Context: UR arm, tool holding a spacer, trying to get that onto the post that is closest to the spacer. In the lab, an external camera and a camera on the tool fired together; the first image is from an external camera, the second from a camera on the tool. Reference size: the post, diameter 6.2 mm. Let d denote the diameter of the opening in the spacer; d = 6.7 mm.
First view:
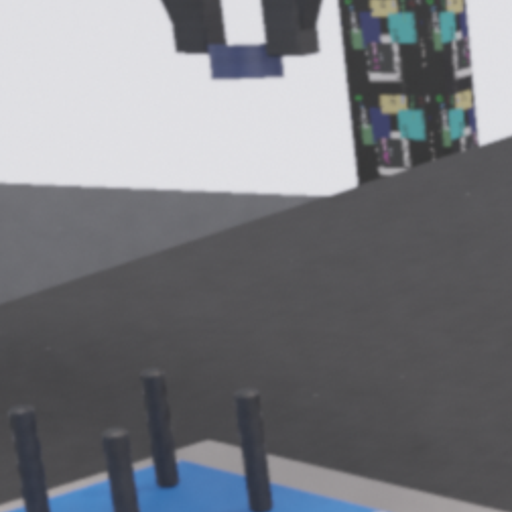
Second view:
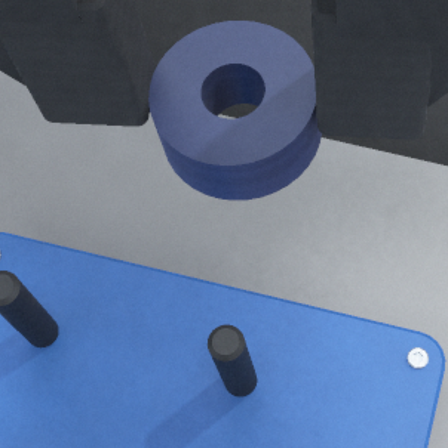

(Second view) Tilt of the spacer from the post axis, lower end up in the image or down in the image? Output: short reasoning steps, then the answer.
Lower end at (242,129)
10 mm back along its center line: (230,82)
If it were straight, that would be at (234,91)
The difference has a component of 9.5 px up in the image
At about 8.9 px/mm, that's 9.5 / 8.9 = 1.1 mm
Its back end leans asin(1.1 / 10) = 6° that way, so its lower end points down in the image
Answer: Down
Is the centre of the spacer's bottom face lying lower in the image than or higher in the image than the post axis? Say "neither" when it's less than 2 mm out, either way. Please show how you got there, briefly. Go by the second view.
Lower end at (242,129), post at (225,341)
Gap along the axis ≈ 77.5 mm
Pushed straight on, it lands at (279,312)
Its miss has a component of 29.6 px up in the image
Scale that way ≈ 5.88 px/mm
Offset = 29.6 / 5.88 = 5.0 mm
Answer: Higher
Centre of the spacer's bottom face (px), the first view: (248,79)
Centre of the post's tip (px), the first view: (246,390)
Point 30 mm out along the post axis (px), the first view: (230,274)
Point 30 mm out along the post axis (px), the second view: (206,292)
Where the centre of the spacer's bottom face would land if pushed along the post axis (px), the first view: (286,388)
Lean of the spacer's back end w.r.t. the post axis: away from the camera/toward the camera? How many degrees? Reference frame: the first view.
Away, 6°
